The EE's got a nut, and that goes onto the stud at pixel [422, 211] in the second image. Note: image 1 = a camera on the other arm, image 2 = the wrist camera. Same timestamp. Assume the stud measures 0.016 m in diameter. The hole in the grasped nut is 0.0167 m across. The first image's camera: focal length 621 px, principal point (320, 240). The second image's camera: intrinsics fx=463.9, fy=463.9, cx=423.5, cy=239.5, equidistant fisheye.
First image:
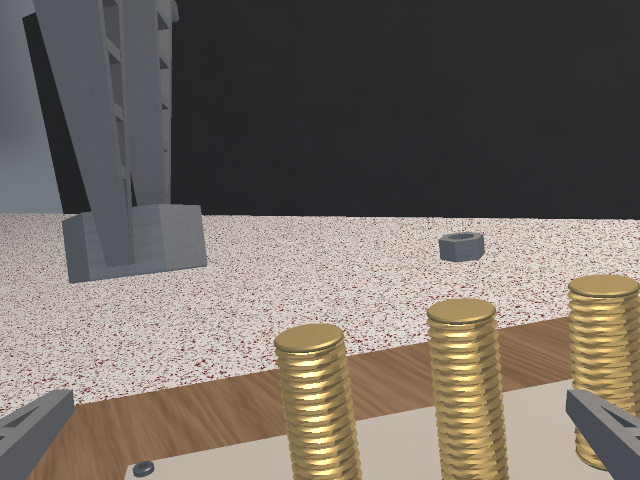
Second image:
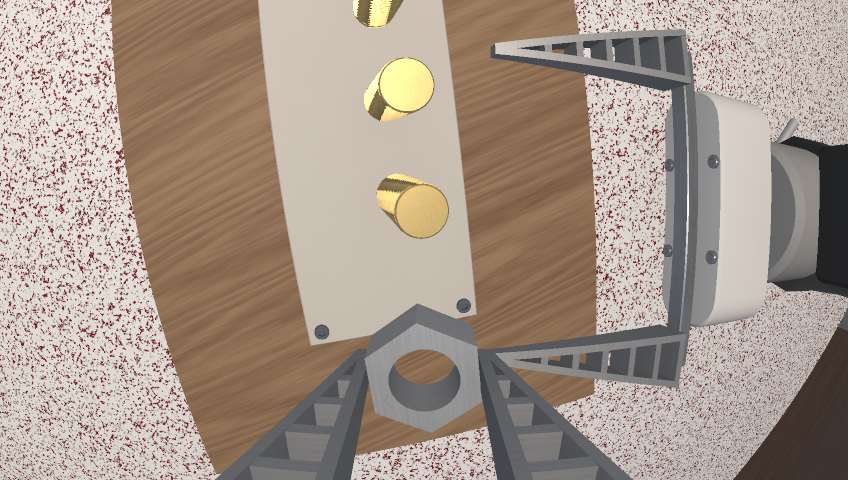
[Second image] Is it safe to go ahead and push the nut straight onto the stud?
Not yet. Tilt the nut's rear end 12° right, pivoting on its leading end. Shift the nut 3.3 mm right and 34.8 mm up in the image. Then push it straight on.
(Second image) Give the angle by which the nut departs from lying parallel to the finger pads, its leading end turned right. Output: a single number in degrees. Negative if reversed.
0
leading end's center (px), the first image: (139, 275)
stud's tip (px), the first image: (308, 334)
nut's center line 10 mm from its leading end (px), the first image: (133, 229)
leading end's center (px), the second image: (424, 356)
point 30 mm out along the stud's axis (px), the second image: (452, 231)
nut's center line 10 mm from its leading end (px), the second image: (424, 374)
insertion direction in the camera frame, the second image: [-0.21, -0.20, 0.96]
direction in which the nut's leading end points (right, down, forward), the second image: [0.00, -0.20, 0.98]
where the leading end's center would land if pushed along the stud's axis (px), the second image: (411, 330)
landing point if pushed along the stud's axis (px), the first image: (153, 350)
